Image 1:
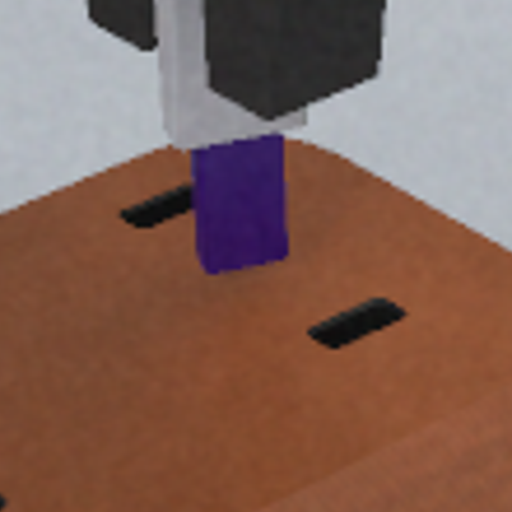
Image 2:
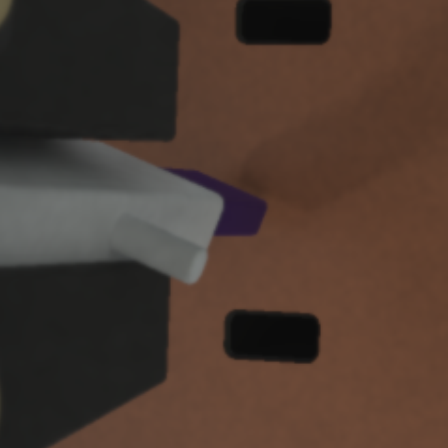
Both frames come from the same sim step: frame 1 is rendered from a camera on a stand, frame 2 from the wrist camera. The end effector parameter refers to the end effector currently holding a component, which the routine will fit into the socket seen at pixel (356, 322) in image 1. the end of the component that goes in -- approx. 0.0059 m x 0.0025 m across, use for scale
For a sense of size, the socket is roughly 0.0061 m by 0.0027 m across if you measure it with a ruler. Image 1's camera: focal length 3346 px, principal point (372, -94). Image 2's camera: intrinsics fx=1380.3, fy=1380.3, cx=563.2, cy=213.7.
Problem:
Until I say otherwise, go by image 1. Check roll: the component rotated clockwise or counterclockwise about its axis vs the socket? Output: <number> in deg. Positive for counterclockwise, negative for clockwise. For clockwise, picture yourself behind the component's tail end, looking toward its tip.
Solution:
-20

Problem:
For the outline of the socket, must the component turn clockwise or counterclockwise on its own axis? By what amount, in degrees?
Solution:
Counterclockwise, 20 deg

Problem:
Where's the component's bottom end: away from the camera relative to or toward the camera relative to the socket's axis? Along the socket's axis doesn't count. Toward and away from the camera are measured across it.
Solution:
Away

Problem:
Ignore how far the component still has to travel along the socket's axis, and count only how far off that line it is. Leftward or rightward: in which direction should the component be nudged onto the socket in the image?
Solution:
Rightward

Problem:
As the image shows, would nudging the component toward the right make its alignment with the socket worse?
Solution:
No

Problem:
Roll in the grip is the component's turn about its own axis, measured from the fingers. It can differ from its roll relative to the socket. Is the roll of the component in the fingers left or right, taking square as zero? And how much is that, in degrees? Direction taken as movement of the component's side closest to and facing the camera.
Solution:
Left, 20 deg

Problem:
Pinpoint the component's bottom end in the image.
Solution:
(242, 259)

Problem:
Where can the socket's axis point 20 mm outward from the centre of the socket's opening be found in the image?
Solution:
(346, 53)

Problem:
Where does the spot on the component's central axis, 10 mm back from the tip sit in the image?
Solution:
(235, 127)

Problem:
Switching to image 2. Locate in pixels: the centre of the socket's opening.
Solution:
(271, 336)

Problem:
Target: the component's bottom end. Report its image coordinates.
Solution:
(225, 202)

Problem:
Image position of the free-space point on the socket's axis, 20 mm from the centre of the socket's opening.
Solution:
(112, 366)

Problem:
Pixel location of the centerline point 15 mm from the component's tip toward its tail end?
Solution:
(102, 198)

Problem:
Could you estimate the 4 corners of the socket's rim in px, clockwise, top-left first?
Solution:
(229, 313), (315, 318), (314, 359), (227, 354)

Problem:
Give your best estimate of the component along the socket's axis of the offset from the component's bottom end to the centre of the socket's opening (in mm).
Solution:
2 mm

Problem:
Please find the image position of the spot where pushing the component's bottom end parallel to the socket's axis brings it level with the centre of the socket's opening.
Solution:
(239, 203)

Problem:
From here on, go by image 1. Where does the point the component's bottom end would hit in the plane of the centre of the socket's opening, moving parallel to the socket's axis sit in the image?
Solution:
(244, 286)

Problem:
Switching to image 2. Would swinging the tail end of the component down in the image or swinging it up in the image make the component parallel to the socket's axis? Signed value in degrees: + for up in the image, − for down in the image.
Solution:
0
